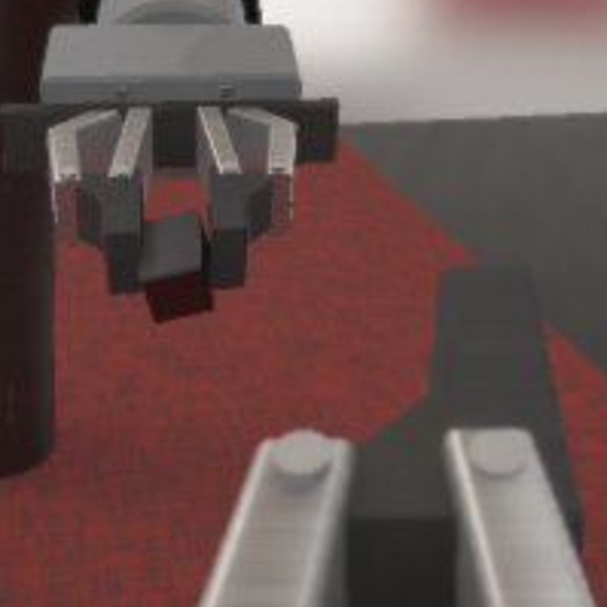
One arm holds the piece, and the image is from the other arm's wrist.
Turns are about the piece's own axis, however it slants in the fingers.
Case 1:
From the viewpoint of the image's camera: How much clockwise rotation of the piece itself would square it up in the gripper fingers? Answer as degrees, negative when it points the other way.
+13
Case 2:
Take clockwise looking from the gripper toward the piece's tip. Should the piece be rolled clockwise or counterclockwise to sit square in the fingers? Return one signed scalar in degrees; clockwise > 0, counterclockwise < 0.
-13
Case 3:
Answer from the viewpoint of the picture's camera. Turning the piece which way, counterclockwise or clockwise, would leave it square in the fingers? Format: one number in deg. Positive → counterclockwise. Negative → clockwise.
-13
